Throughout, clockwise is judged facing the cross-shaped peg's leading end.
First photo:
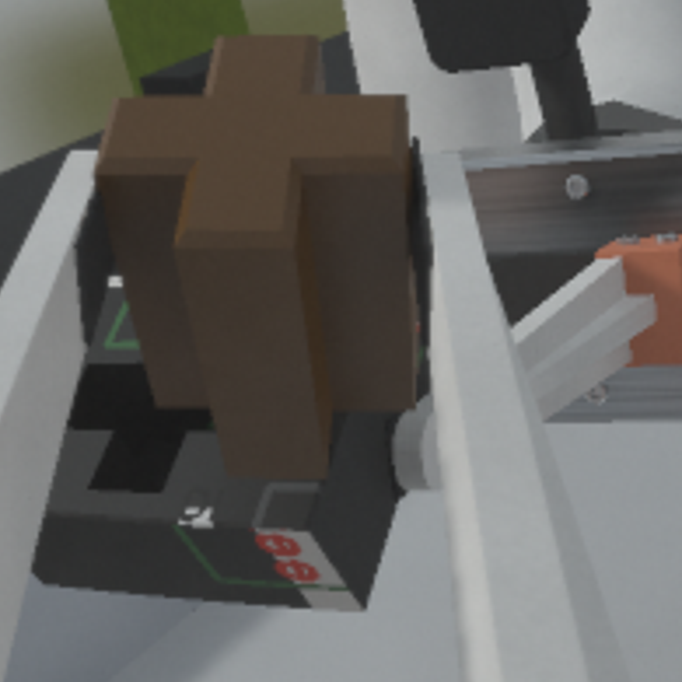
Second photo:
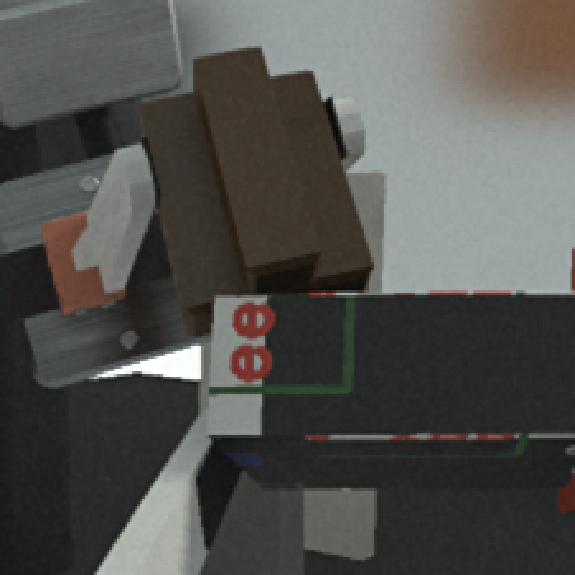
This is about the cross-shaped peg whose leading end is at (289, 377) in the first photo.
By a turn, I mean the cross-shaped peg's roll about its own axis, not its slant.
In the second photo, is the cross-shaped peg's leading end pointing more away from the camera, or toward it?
toward
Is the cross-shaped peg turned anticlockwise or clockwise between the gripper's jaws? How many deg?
anticlockwise, 4°
